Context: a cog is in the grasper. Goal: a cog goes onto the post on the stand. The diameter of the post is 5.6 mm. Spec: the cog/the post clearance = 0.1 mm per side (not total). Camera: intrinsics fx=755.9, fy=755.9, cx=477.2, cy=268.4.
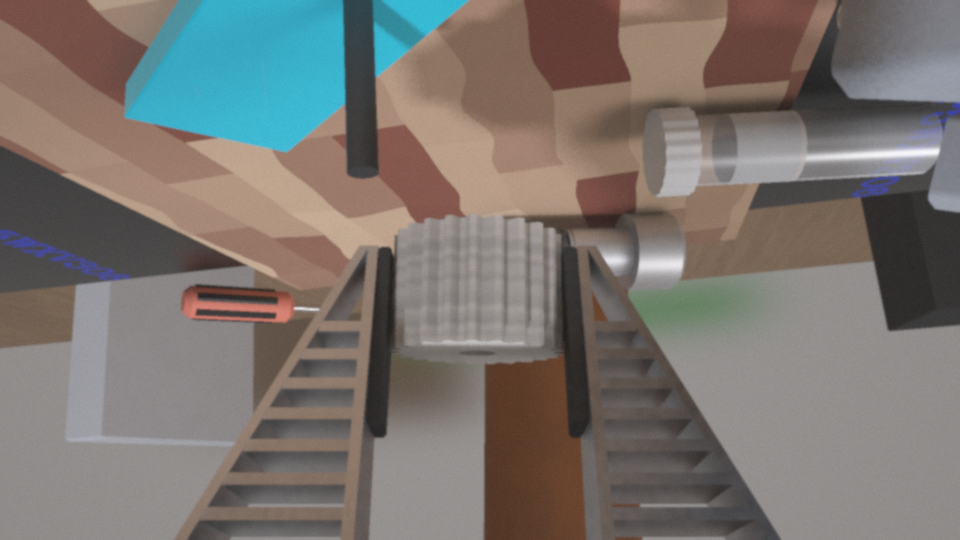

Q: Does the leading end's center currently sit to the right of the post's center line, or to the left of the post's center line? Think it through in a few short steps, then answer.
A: Leading end at (478, 240), post at (362, 172)
Gap along the axis ≈ 15.2 mm
Pushed straight on, it lands at (472, 154)
Its miss has a component of 109.9 px to the right
Scale that way ≈ 5.84 px/mm
Offset = 109.9 / 5.84 = 18.8 mm
Answer: Right
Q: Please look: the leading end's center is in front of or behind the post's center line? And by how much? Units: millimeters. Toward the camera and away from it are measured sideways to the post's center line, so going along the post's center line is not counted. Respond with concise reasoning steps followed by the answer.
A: Leading end at (478, 240), post at (362, 172)
Gap along the axis ≈ 15.2 mm
Pushed straight on, it lands at (472, 154)
Its miss has a component of 14.6 px toward the viewer
Scale that way ≈ 2.28 px/mm
Offset = 14.6 / 2.28 = 6.4 mm
Answer: 6.4 mm in front
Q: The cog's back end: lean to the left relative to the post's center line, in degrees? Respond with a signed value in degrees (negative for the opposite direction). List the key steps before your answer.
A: Leading end at (478, 240)
10 mm back along its center line: (477, 300)
If it were straight, that would be at (482, 300)
The difference has a component of 4.7 px to the left
At about 6.23 px/mm, that's 4.7 / 6.23 = 0.8 mm
Its back end leans asin(0.8 / 10) = 5° that way, so its leading end points to the right
Answer: 5
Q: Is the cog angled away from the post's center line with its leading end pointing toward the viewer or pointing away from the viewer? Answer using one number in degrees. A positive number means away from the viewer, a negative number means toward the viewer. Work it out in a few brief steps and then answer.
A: Leading end at (478, 240)
10 mm back along its center line: (477, 300)
If it were straight, that would be at (482, 300)
The difference has a component of 0.2 px away from the viewer
At about 1.41 px/mm, that's 0.2 / 1.41 = 0.1 mm
Its back end leans asin(0.1 / 10) = 1° that way, so its leading end points toward the viewer
Answer: -1
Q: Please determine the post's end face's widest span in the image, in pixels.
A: 32
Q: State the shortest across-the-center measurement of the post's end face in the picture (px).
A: 12
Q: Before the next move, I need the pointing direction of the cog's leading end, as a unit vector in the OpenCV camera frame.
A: [0.01, -0.97, 0.25]
